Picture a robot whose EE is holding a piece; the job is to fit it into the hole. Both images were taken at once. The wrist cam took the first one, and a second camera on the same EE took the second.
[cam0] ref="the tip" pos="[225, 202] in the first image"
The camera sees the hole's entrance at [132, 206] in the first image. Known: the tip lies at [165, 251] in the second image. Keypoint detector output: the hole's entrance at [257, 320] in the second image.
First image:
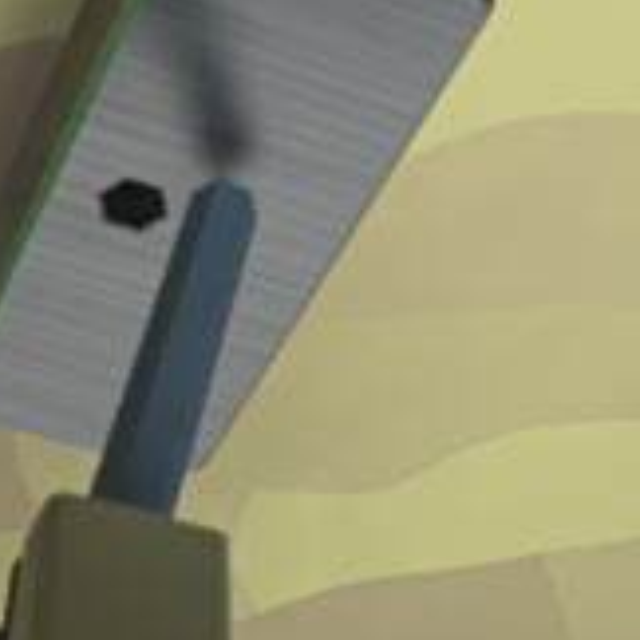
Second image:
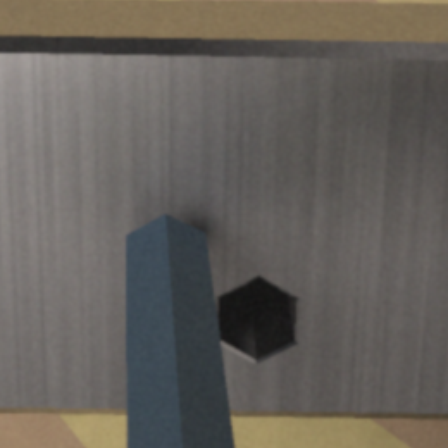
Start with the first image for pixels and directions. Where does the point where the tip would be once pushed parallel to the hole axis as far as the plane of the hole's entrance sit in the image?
[226, 176]
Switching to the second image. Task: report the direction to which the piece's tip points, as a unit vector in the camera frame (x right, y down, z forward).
[-0.07, -0.48, 0.88]
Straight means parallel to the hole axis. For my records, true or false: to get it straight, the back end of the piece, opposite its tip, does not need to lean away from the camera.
True
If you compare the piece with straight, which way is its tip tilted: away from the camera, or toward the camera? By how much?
Toward the camera, 10 degrees
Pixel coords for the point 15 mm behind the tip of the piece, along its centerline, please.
[172, 352]
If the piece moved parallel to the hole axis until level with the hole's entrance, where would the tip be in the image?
[167, 235]
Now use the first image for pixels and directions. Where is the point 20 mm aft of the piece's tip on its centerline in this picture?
[183, 338]
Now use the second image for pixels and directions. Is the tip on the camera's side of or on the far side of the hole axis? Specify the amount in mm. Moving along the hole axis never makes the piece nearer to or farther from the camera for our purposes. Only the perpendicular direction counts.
8.0 mm to the camera's side
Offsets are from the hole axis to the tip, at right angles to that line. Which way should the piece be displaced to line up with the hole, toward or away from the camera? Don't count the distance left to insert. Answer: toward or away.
away
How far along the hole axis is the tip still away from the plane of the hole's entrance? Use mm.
4.2 mm
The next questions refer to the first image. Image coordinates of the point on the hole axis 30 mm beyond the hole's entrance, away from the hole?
[111, 418]
